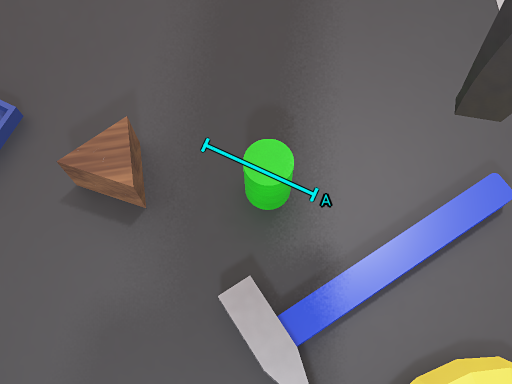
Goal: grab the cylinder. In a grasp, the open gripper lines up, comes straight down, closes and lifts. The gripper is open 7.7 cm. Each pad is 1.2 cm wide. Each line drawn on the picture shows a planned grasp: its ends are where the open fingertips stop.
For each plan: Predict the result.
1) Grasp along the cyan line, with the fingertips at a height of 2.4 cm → It's held firmly, and lifts cleanly.
